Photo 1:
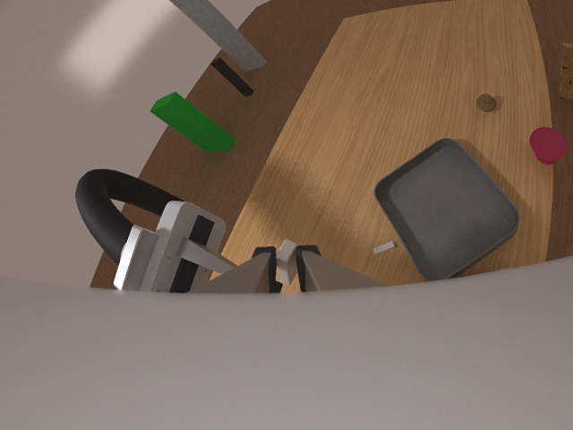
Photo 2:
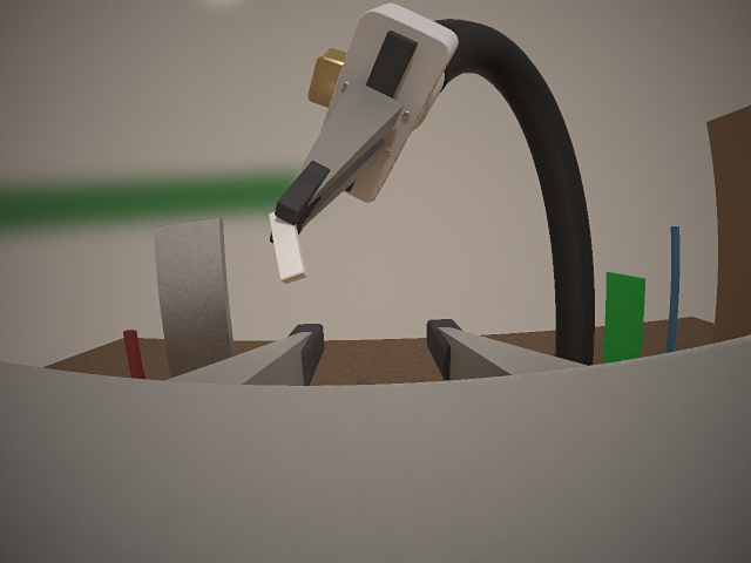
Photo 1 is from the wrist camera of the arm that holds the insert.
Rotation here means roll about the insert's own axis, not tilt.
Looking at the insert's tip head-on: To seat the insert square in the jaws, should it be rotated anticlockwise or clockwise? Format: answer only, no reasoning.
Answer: Clockwise
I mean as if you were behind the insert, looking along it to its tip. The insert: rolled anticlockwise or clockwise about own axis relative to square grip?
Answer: Clockwise
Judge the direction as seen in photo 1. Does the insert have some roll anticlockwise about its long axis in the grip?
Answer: No
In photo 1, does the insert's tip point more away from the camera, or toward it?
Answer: Away
